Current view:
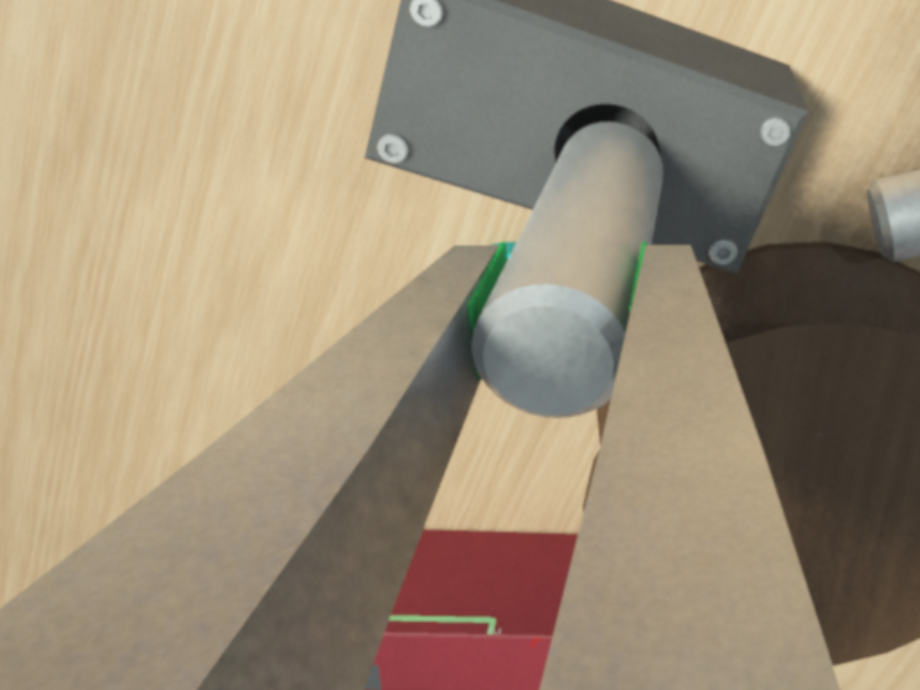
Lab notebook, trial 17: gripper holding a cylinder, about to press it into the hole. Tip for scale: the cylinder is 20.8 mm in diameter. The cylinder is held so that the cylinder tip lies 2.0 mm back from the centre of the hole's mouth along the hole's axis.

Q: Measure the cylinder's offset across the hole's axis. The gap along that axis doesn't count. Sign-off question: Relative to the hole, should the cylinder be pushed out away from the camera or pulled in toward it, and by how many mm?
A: In toward the camera, 2 mm
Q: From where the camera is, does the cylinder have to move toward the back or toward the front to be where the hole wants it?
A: front
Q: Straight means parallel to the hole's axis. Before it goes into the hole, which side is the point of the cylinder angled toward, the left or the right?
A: It's angled toward the right.
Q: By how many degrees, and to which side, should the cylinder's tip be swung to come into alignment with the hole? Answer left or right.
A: 3 degrees, left
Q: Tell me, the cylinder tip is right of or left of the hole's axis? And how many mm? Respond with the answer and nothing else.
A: Right, 1 mm
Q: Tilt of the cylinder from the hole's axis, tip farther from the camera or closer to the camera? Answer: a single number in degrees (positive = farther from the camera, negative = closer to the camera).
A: 1
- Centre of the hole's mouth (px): (607, 153)
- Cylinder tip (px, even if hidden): (612, 167)
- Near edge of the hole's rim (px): (615, 104)
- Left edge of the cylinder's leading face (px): (571, 159)
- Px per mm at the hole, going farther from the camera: 4.5
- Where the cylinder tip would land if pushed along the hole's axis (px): (612, 164)
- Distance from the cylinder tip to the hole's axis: 3 mm
